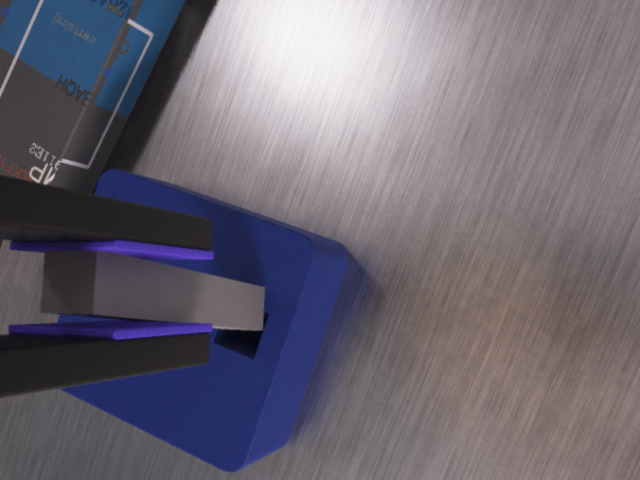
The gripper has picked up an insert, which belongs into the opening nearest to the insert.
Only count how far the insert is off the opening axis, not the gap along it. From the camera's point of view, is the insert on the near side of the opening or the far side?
The near side.
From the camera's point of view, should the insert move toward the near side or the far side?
Toward the far side.
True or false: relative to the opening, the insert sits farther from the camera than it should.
False
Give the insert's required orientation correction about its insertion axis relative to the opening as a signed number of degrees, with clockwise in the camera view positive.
19°
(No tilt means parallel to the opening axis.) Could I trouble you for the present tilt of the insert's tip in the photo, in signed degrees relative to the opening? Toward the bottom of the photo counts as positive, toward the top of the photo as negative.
+5°
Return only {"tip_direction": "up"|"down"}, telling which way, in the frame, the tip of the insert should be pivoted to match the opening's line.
{"tip_direction": "up"}
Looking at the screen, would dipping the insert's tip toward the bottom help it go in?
No
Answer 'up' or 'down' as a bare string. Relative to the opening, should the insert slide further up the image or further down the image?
down
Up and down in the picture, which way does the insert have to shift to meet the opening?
Down
